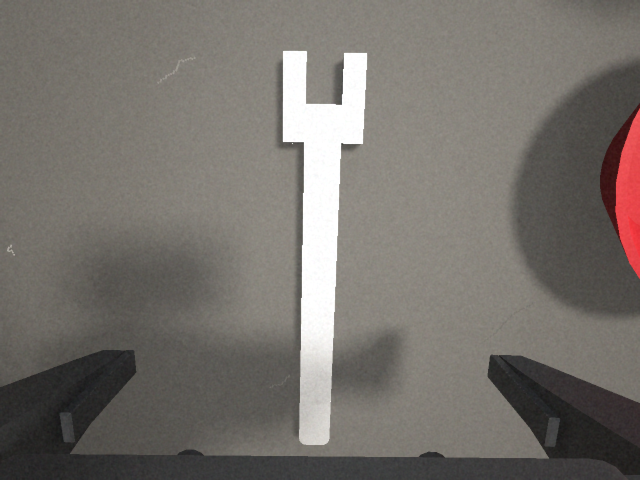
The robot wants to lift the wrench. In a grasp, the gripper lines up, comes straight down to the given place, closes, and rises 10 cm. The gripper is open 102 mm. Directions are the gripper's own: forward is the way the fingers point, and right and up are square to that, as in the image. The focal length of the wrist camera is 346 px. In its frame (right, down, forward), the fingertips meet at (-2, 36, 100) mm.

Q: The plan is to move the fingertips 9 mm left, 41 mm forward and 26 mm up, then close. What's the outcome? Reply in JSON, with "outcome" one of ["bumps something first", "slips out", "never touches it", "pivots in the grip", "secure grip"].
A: {"outcome": "never touches it"}

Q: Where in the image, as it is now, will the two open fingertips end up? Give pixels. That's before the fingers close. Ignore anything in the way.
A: (162, 243) and (422, 248)

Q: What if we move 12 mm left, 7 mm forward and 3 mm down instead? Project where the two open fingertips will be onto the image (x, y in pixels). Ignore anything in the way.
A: (108, 355) and (436, 360)

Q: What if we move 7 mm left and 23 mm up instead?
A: (103, 284) and (472, 289)

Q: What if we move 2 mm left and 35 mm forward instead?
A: (177, 312) and (440, 316)
